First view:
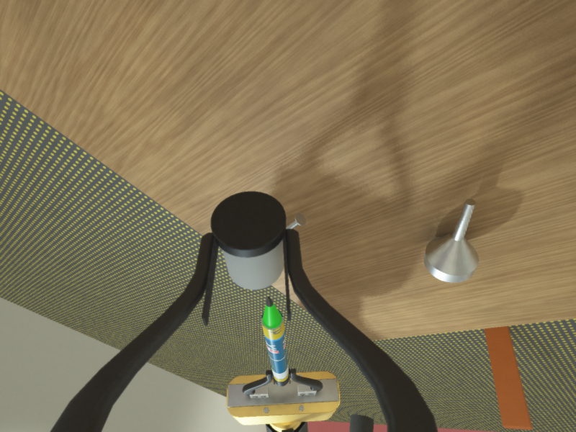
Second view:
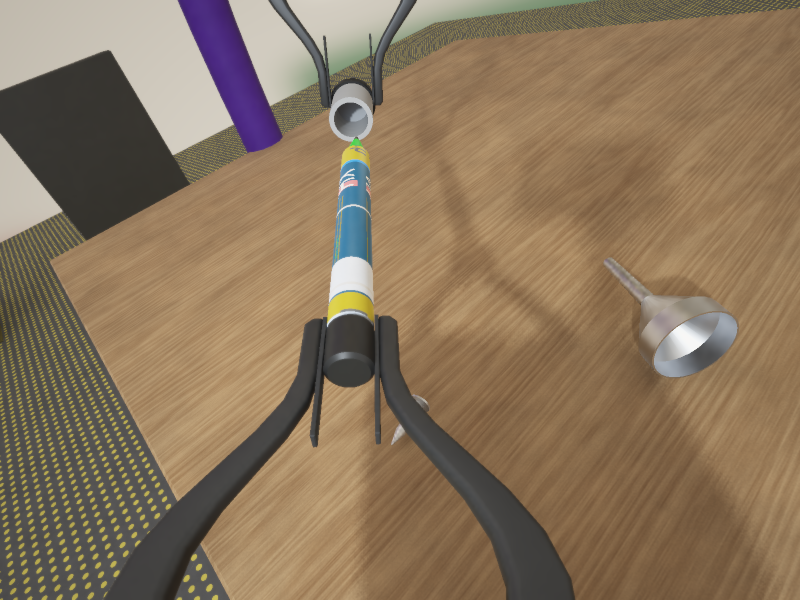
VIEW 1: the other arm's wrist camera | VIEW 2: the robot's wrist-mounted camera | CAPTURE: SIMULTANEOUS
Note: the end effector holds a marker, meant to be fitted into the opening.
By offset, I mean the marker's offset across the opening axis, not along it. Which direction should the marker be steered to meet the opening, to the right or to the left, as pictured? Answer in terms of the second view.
It should be steered to the left.
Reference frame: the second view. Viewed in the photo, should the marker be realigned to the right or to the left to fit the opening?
Left
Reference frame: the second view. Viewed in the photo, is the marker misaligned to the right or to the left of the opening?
Right
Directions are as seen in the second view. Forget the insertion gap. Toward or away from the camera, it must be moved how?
Away from the camera
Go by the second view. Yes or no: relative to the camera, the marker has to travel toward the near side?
No
